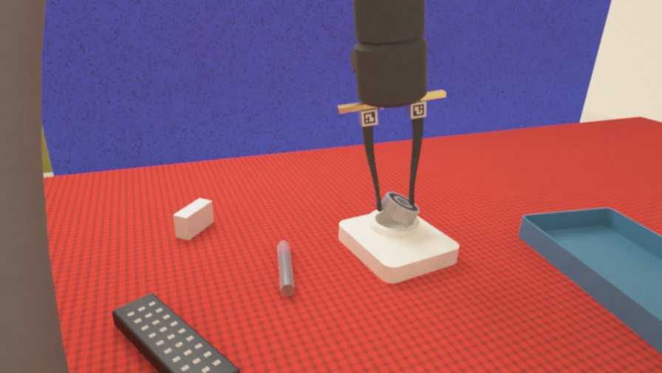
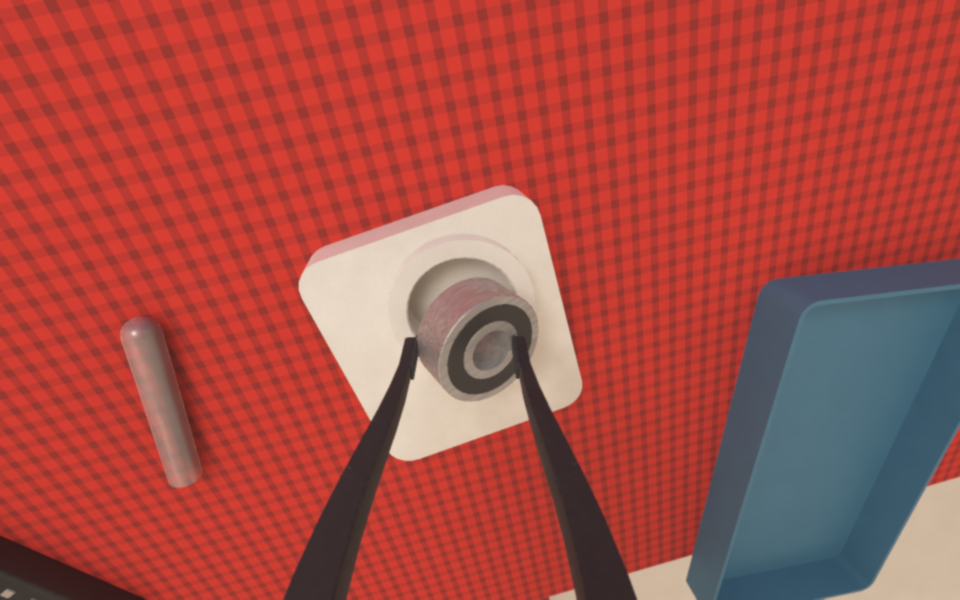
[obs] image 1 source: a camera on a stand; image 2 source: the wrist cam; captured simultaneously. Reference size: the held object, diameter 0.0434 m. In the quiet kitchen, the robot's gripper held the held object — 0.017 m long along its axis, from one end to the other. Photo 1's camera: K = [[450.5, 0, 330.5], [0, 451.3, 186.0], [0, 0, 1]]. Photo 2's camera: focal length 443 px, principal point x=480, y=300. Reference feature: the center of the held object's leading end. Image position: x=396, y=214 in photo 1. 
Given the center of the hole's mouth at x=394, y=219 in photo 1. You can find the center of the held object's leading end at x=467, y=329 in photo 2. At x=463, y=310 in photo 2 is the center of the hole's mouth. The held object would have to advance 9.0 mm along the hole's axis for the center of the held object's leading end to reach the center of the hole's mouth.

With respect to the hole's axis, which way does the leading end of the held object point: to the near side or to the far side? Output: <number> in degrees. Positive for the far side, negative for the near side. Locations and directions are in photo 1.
-6
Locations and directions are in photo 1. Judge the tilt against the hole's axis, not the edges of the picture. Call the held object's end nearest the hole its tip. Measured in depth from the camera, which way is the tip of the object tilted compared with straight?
Toward the camera
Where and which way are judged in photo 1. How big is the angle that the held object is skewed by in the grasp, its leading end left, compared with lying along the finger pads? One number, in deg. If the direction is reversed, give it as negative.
32
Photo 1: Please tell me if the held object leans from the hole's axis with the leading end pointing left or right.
Left
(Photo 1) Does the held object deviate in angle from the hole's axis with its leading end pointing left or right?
Left
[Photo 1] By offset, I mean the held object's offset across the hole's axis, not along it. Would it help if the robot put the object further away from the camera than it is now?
Yes
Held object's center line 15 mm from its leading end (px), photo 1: x=402, y=203
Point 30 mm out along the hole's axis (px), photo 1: x=396, y=196
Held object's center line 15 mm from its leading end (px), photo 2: x=488, y=348
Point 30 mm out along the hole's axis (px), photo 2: x=474, y=349
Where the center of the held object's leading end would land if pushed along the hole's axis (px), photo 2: x=464, y=318
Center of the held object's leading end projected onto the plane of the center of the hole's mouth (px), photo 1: x=395, y=220
